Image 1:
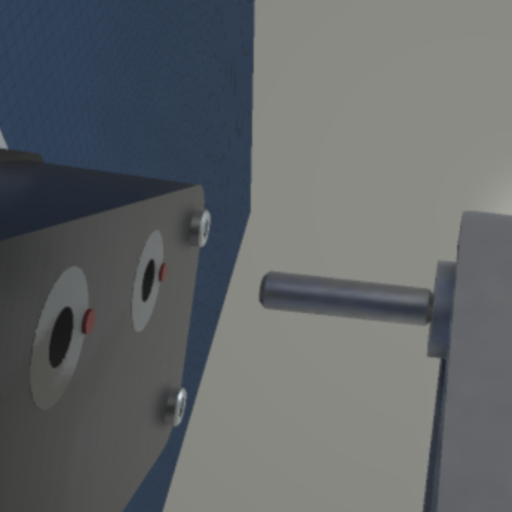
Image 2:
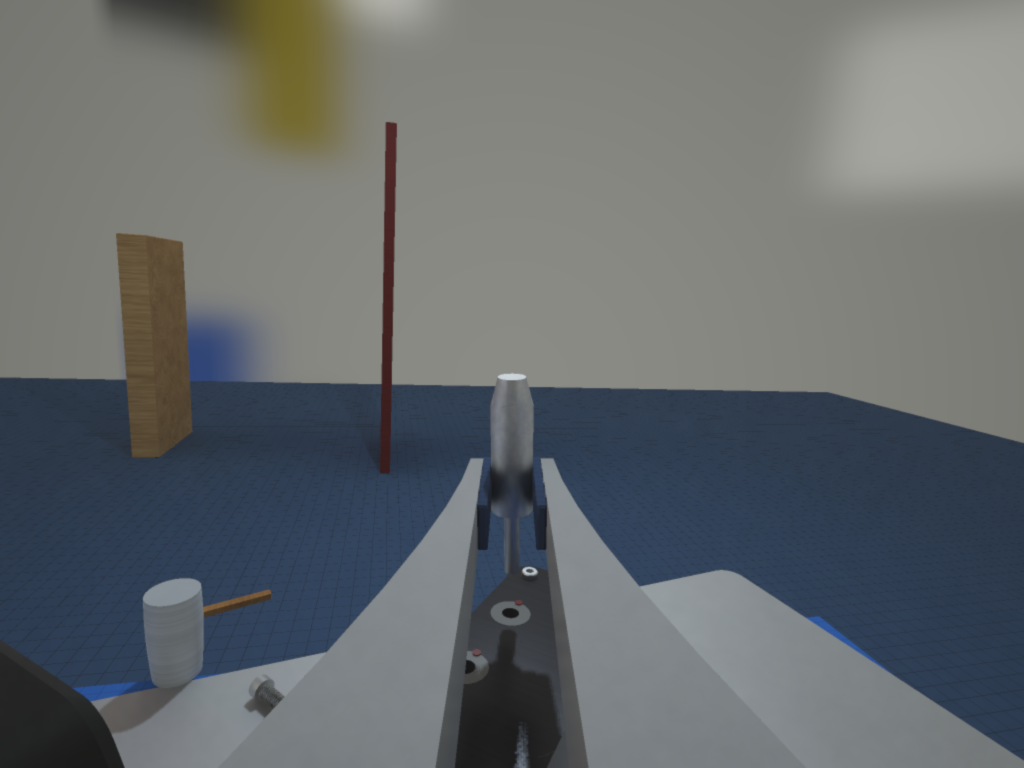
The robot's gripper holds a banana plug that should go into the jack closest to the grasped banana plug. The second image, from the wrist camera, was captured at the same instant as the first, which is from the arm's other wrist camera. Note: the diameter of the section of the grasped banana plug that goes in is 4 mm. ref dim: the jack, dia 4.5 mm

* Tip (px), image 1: (262,289)
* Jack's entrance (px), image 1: (147,280)
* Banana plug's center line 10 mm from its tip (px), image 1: (357,299)
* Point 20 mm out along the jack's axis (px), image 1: (343,304)
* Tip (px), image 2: (512,572)
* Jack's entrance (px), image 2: (510,613)
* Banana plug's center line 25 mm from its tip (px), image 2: (512,482)
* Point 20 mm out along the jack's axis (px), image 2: (515,542)
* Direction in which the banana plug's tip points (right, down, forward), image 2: [0.00, 0.97, 0.24]
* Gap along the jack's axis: 11 mm
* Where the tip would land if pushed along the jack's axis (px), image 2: (509,611)
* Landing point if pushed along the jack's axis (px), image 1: (149,275)

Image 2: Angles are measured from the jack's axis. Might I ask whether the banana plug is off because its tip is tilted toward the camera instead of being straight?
No

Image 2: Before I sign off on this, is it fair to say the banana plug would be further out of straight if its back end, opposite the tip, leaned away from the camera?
No

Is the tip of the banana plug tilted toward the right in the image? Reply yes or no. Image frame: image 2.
yes

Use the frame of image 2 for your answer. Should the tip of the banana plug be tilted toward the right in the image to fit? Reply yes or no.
no
